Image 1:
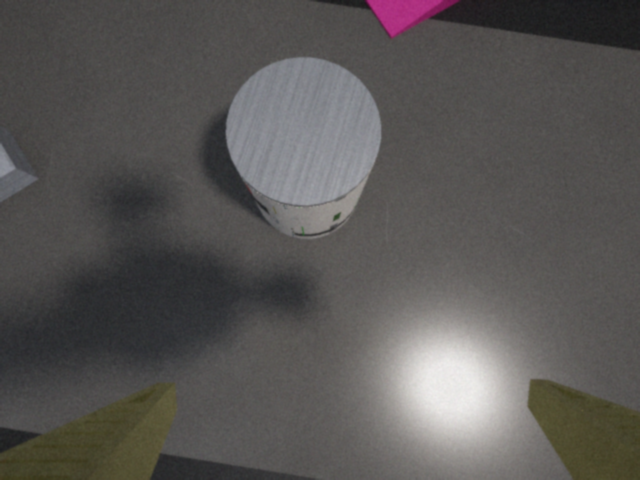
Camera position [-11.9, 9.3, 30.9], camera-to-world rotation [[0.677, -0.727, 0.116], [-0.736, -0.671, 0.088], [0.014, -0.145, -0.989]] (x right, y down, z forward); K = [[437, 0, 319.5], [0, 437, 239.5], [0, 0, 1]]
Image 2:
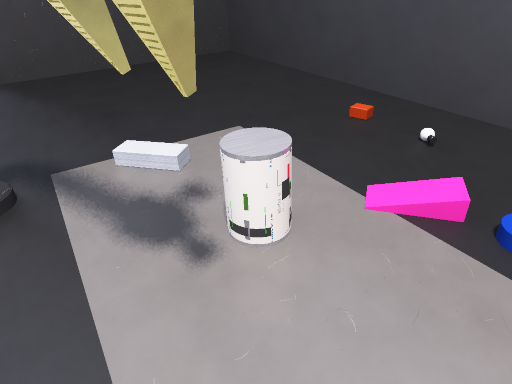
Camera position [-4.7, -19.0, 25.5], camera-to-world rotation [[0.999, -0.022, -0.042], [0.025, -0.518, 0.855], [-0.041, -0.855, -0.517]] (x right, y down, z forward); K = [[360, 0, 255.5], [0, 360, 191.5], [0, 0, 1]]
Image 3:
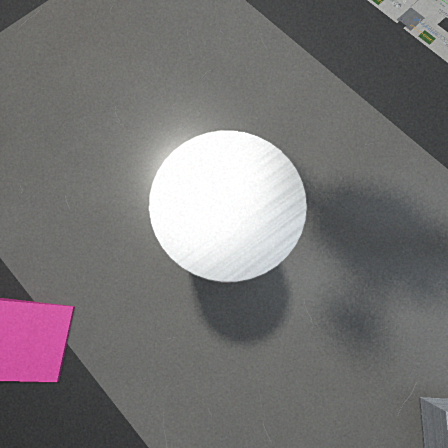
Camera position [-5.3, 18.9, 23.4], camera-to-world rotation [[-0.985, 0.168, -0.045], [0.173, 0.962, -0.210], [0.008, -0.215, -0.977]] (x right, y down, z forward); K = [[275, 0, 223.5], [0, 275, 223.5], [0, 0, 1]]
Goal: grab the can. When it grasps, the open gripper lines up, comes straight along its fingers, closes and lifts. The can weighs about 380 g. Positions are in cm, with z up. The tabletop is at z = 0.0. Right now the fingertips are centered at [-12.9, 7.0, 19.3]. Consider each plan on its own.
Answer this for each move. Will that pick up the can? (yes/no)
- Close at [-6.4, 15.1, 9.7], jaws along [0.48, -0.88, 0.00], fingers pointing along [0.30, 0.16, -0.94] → yes
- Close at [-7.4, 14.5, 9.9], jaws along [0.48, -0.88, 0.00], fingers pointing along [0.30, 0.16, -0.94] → yes
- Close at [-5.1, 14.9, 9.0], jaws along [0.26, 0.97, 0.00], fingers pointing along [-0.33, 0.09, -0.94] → yes
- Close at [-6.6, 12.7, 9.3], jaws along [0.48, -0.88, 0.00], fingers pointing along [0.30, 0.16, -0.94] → no
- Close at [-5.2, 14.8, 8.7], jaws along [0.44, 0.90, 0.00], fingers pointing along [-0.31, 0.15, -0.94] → yes
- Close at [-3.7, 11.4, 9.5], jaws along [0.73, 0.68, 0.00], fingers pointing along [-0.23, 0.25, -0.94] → no
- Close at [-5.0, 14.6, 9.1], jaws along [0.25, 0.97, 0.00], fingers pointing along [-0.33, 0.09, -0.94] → yes
